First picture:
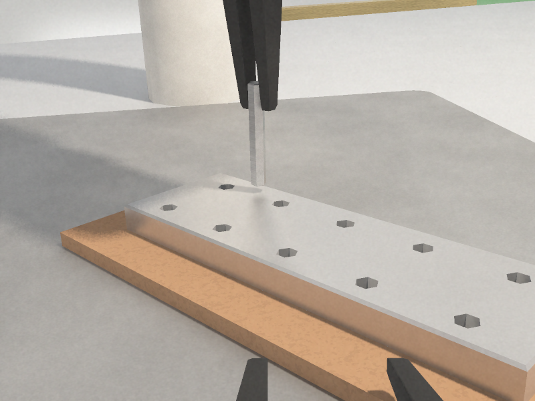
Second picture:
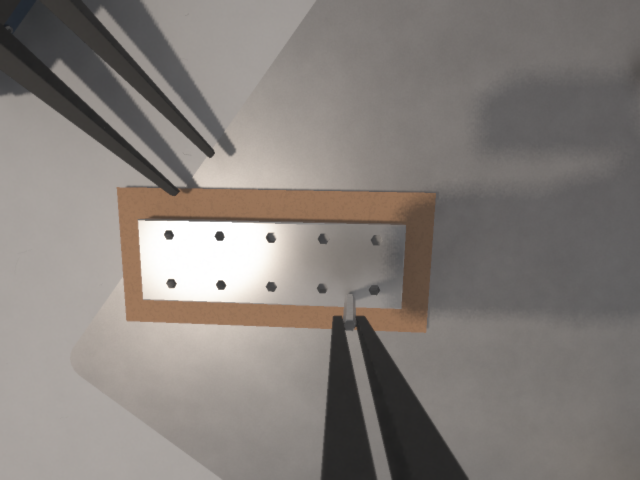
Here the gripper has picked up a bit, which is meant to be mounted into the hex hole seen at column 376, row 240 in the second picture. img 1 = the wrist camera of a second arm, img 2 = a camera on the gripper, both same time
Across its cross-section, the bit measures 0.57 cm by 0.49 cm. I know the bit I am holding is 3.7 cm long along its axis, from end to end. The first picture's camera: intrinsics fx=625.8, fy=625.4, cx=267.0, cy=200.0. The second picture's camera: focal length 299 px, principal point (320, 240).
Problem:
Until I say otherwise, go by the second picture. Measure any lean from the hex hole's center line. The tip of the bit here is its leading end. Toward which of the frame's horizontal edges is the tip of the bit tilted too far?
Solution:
Toward the bottom edge
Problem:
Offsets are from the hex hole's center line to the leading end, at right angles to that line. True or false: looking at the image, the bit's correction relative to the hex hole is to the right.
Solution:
True
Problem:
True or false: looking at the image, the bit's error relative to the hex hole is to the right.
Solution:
False
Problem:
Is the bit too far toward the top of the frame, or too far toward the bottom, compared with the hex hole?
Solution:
Too far toward the bottom
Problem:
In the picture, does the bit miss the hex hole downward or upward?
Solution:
It misses downward in the picture.
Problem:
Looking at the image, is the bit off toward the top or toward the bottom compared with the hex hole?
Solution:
It's off toward the bottom of the image.
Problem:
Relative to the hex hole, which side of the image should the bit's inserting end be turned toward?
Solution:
Left
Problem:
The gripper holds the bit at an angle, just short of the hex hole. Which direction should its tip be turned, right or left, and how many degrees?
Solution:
Left, 3 degrees
